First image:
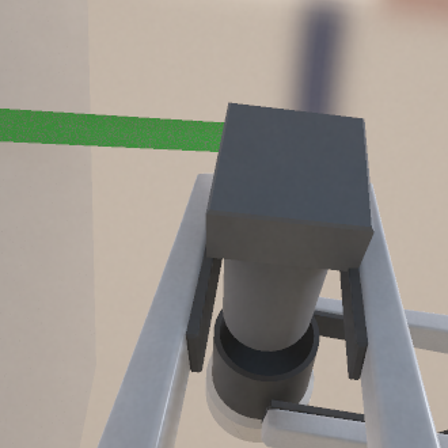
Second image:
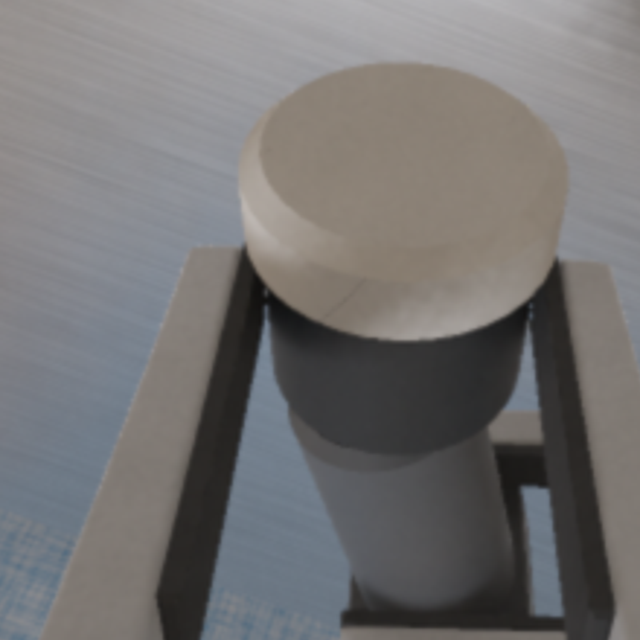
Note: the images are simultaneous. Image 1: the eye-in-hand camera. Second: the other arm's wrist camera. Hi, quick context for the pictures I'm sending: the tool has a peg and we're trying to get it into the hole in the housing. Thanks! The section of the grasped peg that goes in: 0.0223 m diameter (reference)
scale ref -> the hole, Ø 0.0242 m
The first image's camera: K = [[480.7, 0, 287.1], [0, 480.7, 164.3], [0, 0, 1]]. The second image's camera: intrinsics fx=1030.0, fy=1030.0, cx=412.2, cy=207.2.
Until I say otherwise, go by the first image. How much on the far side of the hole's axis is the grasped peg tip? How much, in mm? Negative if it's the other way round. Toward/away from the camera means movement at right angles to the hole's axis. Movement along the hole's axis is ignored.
1.8
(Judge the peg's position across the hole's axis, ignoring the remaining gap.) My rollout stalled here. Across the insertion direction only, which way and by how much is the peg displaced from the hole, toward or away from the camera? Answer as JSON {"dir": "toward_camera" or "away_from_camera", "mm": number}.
{"dir": "away_from_camera", "mm": 1.8}
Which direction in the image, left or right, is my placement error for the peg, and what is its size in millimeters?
Left, 0.8 mm
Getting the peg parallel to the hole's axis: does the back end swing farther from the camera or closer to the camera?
farther
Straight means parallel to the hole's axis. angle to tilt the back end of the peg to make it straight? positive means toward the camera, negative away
-12°
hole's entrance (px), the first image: (267,331)
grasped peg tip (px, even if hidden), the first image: (267,309)
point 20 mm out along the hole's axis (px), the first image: (275,279)
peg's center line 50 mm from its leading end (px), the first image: (290,181)
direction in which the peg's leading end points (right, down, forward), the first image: [-0.11, 0.67, 0.74]
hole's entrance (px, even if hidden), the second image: (396,349)
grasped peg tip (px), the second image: (378,379)
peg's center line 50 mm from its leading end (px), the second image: (444,591)
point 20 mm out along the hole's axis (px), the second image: (392,454)
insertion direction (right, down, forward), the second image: [0.04, -0.73, -0.68]
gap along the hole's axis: 6.2 mm
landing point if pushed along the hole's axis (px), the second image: (379,344)
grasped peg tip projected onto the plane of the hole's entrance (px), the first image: (265,324)
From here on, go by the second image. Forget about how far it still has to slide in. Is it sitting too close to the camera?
No
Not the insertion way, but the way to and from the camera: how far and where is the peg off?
0.7 mm too far from the camera
